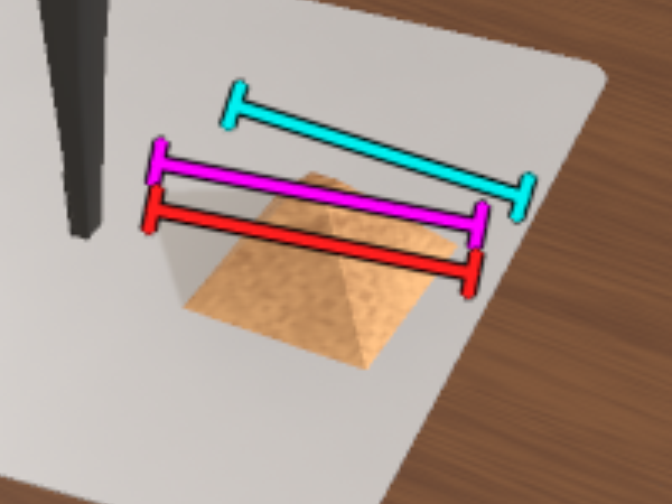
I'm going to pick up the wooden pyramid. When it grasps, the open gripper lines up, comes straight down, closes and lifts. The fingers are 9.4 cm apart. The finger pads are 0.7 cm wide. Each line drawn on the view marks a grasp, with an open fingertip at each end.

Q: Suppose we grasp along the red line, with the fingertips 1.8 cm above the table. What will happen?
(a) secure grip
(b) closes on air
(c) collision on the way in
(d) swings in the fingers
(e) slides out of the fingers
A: e
